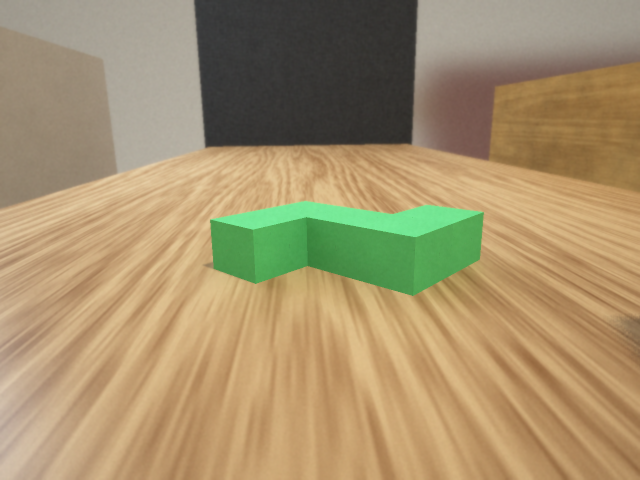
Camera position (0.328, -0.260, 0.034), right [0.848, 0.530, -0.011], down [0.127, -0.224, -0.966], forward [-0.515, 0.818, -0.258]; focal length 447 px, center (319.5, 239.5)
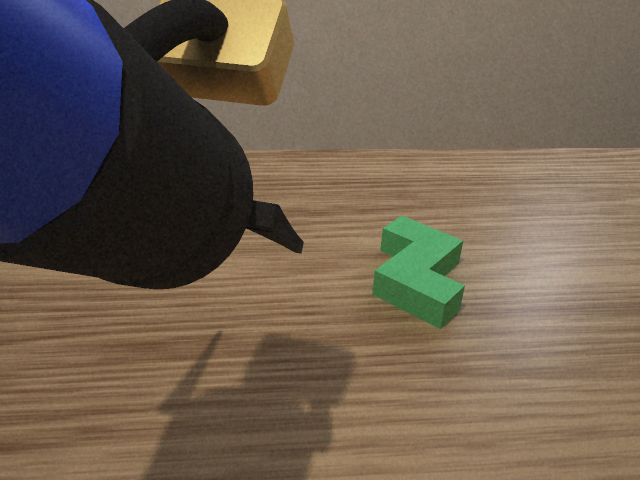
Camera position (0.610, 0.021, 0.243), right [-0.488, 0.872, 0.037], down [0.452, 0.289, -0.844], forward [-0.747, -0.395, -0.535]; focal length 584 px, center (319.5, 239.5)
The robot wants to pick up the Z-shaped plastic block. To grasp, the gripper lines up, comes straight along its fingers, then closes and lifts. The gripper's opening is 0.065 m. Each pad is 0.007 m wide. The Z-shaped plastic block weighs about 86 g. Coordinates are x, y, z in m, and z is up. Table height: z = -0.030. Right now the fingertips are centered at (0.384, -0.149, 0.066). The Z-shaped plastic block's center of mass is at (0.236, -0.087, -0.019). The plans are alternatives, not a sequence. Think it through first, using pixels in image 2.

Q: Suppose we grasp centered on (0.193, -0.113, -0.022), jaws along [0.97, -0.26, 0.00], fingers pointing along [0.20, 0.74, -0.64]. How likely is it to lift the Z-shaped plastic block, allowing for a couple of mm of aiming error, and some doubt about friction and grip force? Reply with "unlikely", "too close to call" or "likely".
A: Open fingertips: (385, 250) and (430, 223)
Their height above the table: 0.008 m
Way in: clear.
The fingers overlap it by 0.019 m from their tips.
Width at the pads: 0.029 m
Once gripped, the pads press on it head-on.
Weight: about 86 g
Center of mass: (419, 266)
The pads can hold that.
Answer: likely

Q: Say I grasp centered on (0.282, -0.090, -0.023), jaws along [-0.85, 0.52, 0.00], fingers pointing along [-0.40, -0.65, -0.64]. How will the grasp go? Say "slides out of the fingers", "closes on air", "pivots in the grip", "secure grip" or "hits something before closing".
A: Open fingertips: (355, 313) and (427, 289)
Their height above the table: 0.007 m
Way in: a finger hits the Z-shaped plastic block at (453, 287).
Answer: hits something before closing
